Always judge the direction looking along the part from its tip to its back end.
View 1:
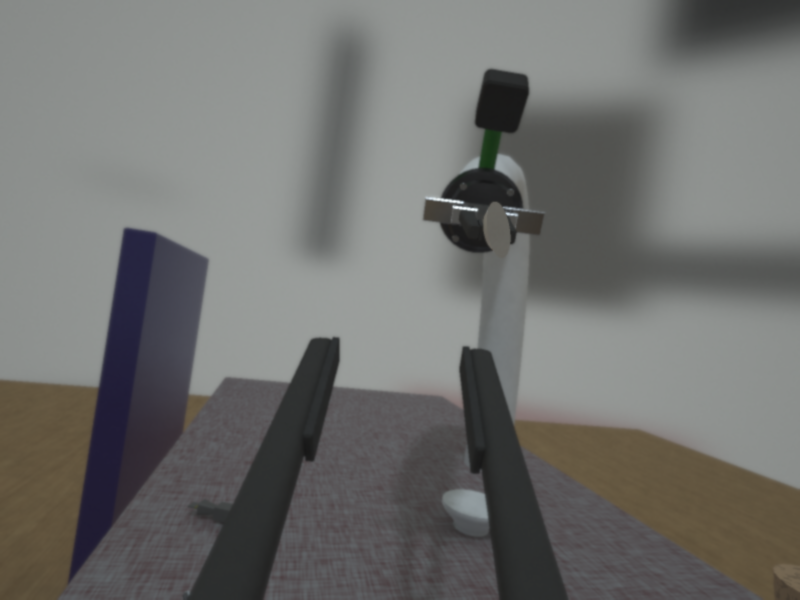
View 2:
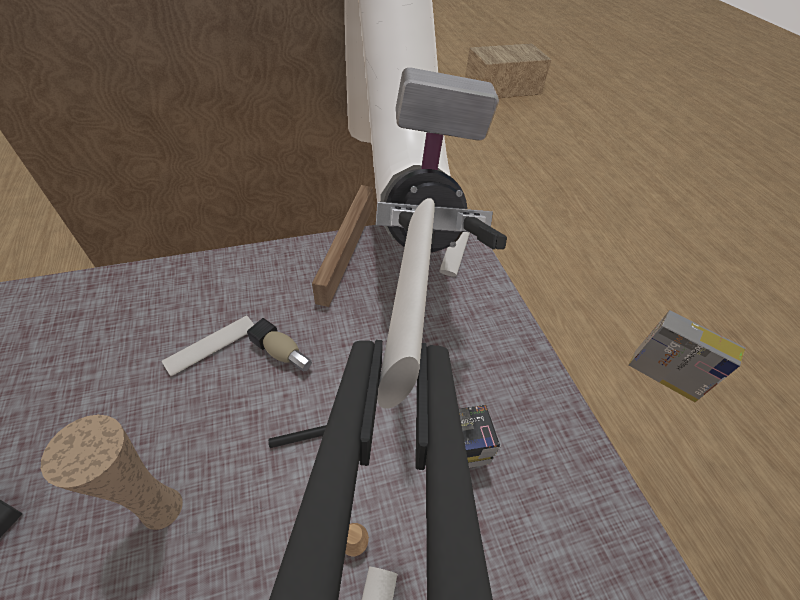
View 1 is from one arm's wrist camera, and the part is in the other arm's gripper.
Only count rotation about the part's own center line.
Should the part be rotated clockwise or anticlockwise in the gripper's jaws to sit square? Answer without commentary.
Clockwise
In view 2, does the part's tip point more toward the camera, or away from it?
Away
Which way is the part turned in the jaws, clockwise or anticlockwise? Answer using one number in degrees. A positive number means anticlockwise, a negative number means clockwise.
17.9
